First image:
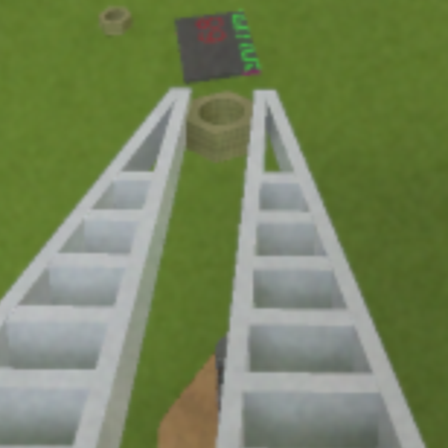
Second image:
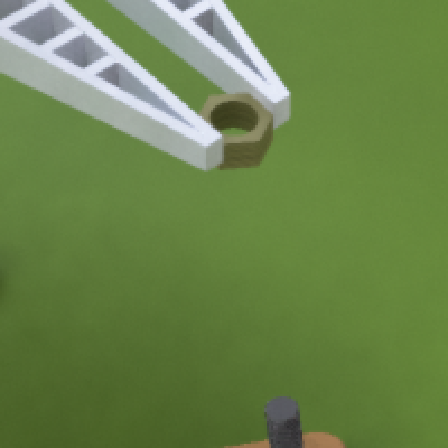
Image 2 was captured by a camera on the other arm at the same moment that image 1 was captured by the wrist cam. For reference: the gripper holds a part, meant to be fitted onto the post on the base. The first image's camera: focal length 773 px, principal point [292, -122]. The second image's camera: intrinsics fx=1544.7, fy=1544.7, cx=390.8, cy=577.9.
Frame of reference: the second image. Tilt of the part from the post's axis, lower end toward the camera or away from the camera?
Away
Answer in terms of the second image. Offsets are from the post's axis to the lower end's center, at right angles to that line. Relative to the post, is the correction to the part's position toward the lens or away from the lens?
Toward the lens
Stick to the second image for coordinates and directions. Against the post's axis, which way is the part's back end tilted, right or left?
Right
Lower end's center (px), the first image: [222, 141]
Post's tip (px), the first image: [231, 349]
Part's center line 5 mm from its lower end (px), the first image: [221, 112]
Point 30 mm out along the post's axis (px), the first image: [226, 234]
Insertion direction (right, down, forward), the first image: [-0.01, 0.90, 0.44]
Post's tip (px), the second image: [281, 408]
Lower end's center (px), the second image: [234, 145]
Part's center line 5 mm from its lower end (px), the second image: [234, 118]
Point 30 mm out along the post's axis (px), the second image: [263, 275]
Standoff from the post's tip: 53.2 mm
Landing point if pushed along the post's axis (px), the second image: [271, 401]
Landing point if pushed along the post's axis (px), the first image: [230, 362]
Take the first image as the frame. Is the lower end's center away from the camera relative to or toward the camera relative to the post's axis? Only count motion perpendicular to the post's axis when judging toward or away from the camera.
Toward
